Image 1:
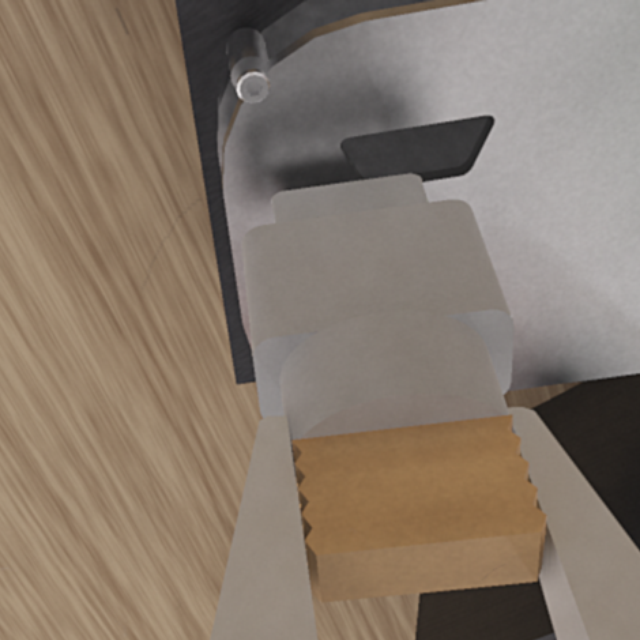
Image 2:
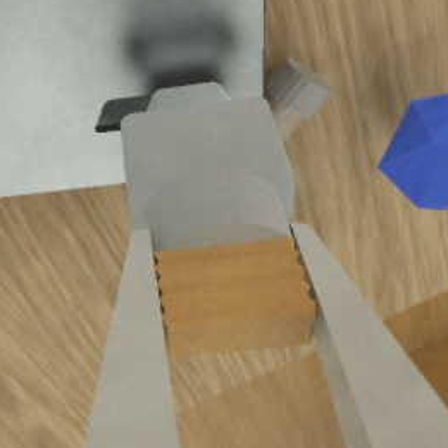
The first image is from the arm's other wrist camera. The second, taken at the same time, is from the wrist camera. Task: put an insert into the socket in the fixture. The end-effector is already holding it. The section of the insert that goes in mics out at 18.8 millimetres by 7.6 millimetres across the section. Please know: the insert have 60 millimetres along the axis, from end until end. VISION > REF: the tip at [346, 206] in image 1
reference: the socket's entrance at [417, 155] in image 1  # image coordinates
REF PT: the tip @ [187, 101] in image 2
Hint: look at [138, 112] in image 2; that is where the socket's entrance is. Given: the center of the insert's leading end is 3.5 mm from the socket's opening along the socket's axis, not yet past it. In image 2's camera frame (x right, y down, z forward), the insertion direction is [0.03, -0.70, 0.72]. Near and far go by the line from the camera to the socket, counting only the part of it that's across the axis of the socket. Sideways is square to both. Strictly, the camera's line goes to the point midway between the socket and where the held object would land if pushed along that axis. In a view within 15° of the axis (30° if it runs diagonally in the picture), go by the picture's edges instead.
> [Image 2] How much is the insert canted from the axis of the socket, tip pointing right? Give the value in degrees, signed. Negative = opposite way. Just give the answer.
-1

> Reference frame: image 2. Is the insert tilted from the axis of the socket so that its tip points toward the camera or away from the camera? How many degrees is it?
Away, 2°

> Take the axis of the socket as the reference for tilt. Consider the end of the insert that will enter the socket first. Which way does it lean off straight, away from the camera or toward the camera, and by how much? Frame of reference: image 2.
Away from the camera, 2°

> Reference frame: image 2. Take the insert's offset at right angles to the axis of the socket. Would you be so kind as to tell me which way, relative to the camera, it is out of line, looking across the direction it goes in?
Toward the camera

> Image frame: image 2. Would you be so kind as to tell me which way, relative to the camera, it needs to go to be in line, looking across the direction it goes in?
Away from the camera

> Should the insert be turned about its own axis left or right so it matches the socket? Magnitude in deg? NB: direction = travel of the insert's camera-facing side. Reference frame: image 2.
0°

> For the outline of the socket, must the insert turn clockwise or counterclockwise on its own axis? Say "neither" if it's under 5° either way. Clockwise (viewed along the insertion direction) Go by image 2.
neither
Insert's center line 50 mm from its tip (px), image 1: [409, 486]
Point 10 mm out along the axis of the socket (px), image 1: [433, 194]
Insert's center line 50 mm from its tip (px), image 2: [227, 282]
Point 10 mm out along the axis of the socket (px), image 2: [141, 142]
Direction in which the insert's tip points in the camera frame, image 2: [0.01, -0.67, 0.74]
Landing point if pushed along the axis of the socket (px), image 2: [185, 91]
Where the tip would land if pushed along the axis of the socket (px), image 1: [342, 193]

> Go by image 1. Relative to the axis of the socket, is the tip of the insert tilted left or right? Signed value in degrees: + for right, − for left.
2

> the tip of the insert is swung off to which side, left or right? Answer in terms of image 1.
right
